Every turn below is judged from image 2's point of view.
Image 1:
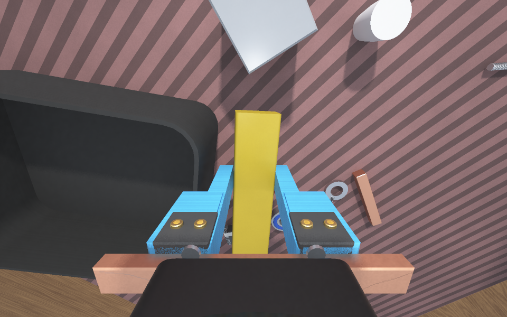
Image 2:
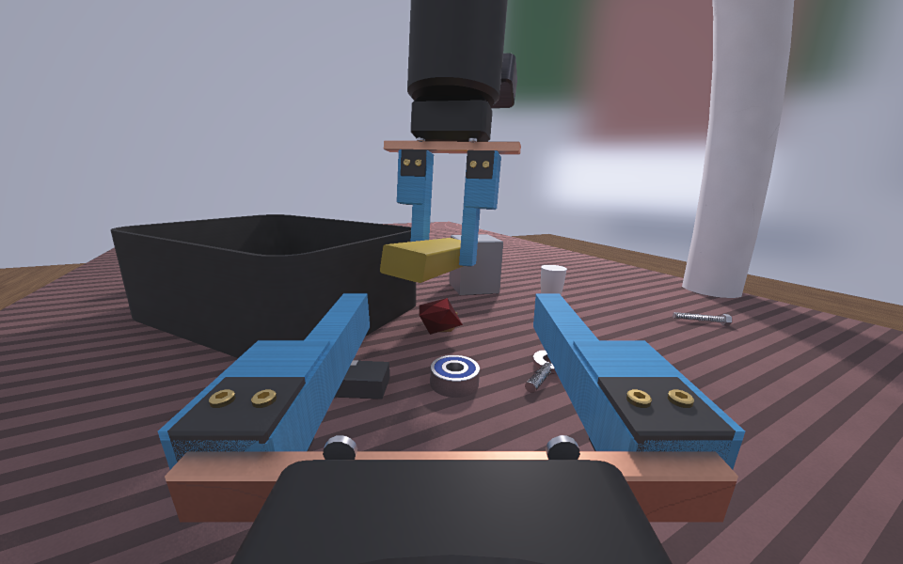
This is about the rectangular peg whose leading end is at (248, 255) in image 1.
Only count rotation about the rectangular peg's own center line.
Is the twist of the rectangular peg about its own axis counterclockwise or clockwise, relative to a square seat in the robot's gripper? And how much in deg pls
Clockwise, 7 degrees
